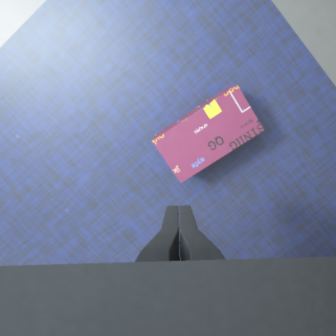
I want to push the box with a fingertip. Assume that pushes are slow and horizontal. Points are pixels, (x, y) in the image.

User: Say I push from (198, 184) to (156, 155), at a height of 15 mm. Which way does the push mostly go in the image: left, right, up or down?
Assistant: left

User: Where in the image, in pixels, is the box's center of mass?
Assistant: (205, 132)

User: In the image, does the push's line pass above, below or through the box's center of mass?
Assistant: Below it

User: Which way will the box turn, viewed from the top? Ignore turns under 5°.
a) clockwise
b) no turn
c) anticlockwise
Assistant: a
